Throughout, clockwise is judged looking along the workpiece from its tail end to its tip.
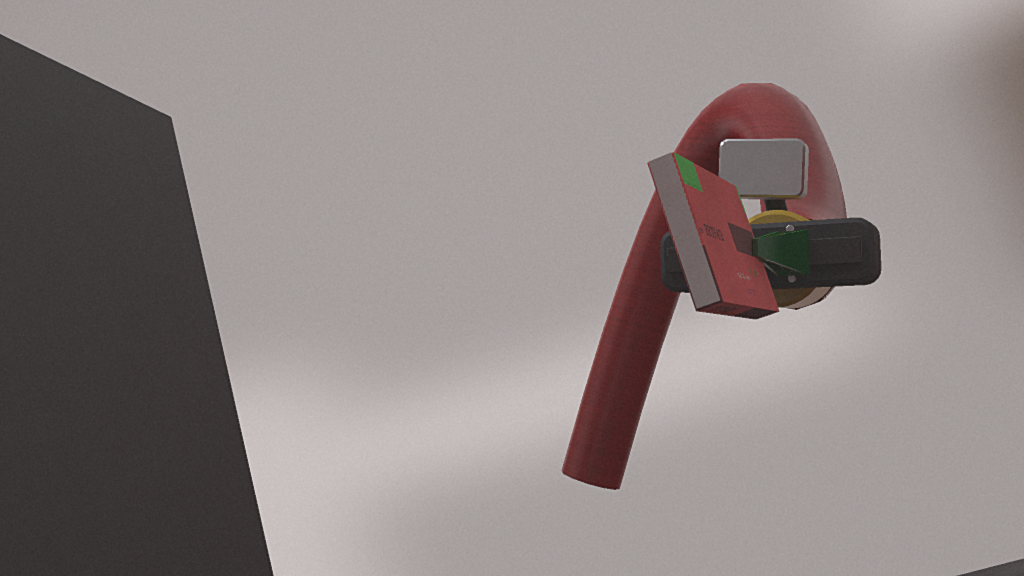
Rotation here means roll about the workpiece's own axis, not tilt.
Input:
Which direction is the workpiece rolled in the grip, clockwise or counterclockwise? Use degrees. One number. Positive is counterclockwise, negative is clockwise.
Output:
-17

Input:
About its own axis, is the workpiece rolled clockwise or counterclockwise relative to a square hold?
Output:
Clockwise
